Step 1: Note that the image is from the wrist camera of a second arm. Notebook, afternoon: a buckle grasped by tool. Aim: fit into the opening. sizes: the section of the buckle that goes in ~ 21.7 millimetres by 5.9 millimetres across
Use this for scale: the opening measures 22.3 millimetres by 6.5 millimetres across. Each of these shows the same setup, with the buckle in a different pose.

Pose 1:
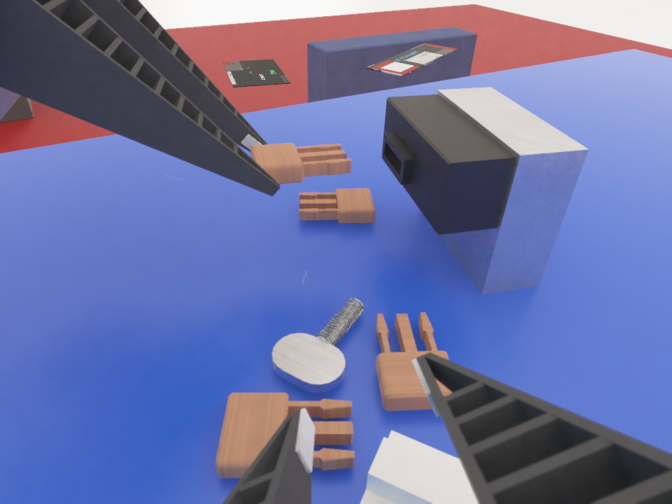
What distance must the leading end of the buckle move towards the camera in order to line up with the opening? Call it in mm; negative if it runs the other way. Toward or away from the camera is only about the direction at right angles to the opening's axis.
-0.7
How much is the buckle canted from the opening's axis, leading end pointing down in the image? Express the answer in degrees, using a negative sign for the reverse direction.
0
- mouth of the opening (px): (392, 158)
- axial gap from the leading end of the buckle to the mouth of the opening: 21.8 mm

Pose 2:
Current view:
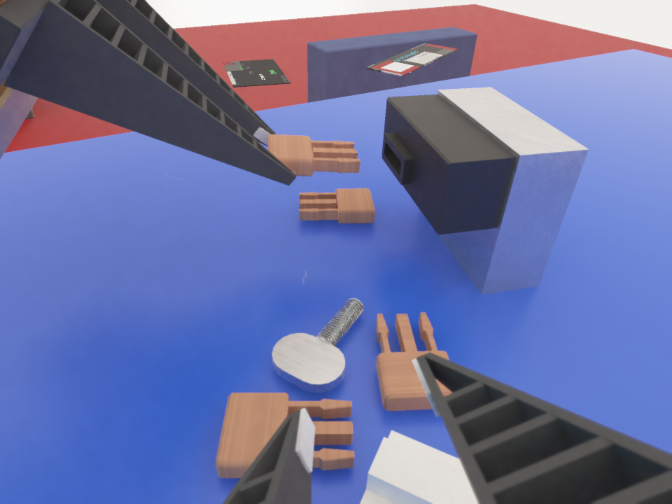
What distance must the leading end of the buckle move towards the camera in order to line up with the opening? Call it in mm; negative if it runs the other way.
+7.6
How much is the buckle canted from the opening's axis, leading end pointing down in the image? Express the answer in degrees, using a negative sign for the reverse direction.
+6
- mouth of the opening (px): (392, 158)
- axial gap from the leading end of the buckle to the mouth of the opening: 14.5 mm

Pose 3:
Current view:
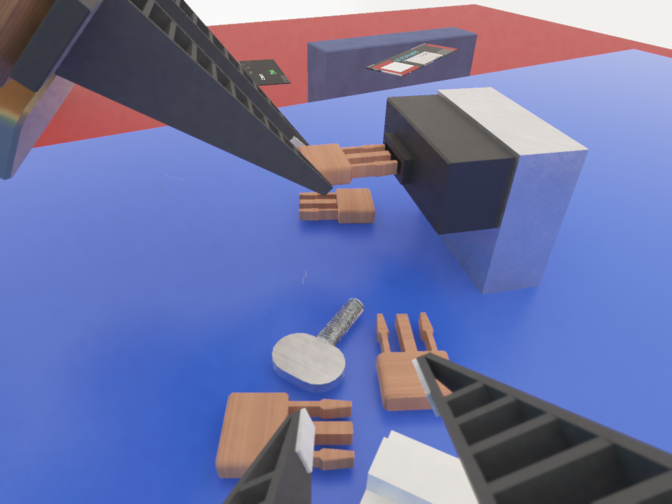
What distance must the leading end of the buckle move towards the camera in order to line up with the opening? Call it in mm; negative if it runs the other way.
0.0
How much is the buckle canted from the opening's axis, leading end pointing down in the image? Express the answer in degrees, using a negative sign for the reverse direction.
-1
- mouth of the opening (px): (392, 158)
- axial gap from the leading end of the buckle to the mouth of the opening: 1.2 mm

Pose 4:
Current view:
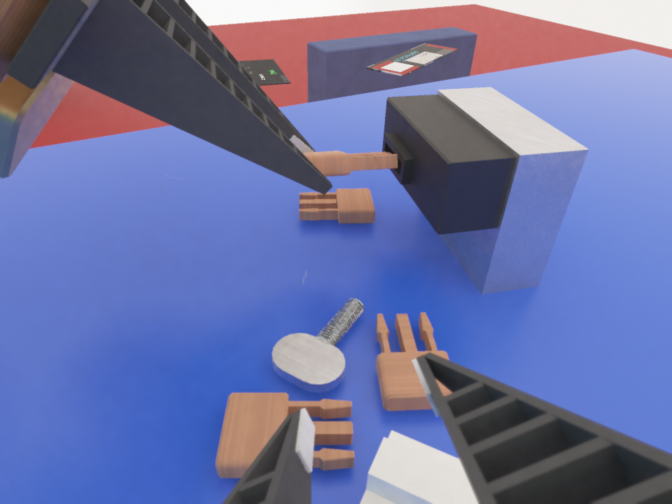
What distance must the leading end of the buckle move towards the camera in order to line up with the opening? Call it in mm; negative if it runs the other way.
-2.0
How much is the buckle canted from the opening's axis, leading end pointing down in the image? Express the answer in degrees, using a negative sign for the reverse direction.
+1
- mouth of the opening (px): (392, 158)
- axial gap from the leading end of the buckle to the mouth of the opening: 1.4 mm
